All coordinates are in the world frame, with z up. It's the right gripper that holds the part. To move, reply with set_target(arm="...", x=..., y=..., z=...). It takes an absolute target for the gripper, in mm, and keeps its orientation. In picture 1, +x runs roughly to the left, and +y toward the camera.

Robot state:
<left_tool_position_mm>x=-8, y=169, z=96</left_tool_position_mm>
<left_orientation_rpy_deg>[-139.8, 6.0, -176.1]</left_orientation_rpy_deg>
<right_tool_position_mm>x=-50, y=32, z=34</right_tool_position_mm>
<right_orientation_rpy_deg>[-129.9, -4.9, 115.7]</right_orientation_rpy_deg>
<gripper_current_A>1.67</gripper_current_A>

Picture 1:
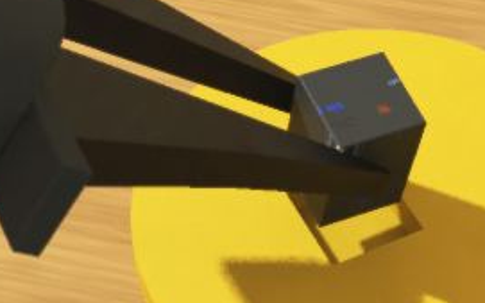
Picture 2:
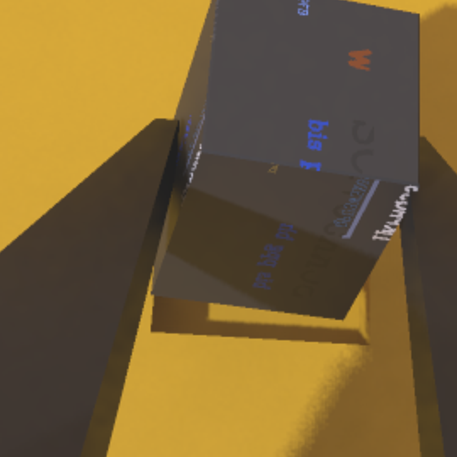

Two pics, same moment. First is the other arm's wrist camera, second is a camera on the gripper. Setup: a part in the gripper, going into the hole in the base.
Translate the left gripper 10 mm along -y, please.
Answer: set_target(arm="left", x=-8, y=159, z=96)

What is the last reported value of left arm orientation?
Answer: [-139.8, 6.0, -176.1]
